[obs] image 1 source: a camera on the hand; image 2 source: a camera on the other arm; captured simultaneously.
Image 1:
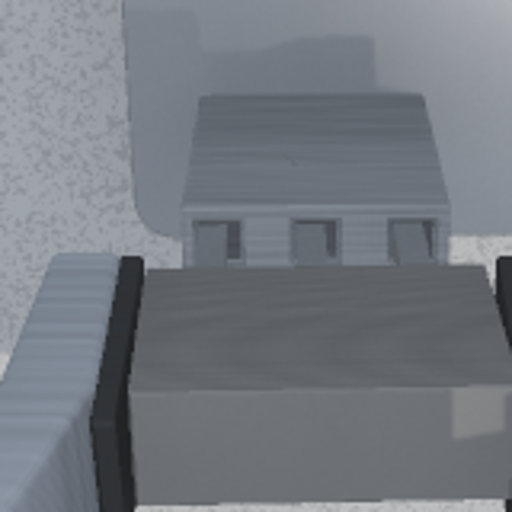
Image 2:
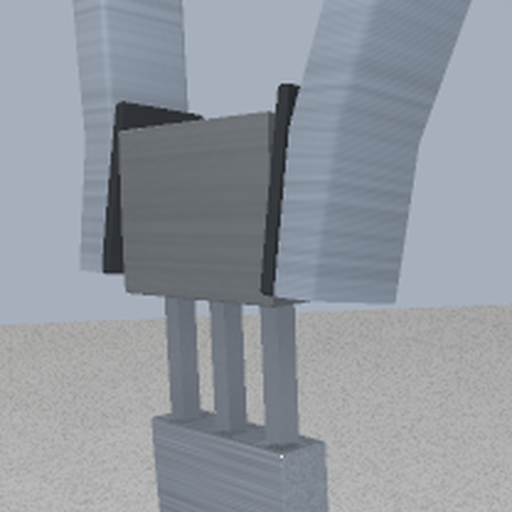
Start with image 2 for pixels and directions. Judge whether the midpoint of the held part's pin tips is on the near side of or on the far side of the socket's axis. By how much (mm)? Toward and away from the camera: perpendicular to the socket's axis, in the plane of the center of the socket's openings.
Near side, 1.2 mm
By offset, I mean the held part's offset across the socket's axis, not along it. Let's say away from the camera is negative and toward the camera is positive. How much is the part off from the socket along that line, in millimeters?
+1.2 mm
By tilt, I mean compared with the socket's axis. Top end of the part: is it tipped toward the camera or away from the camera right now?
away
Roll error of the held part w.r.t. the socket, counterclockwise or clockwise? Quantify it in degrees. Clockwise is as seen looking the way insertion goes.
0°
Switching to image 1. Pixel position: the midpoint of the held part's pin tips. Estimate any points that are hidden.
(310, 236)
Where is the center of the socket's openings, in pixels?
(316, 241)
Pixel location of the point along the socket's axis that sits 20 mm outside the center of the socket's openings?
(318, 312)
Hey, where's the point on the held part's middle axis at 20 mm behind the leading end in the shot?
(315, 312)
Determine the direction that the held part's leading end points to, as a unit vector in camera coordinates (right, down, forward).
[-0.04, -0.49, 0.87]
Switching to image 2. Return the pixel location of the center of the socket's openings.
(232, 428)
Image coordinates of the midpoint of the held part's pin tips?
(231, 428)
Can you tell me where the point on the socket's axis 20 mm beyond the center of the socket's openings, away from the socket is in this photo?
(225, 305)
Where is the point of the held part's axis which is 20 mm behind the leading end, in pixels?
(225, 303)
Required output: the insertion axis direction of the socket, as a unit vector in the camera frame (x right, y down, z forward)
[0.04, 0.98, 0.19]
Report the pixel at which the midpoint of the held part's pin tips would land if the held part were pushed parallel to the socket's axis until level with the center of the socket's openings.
(231, 431)
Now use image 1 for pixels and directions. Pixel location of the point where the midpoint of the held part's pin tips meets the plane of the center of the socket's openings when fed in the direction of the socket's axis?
(310, 235)
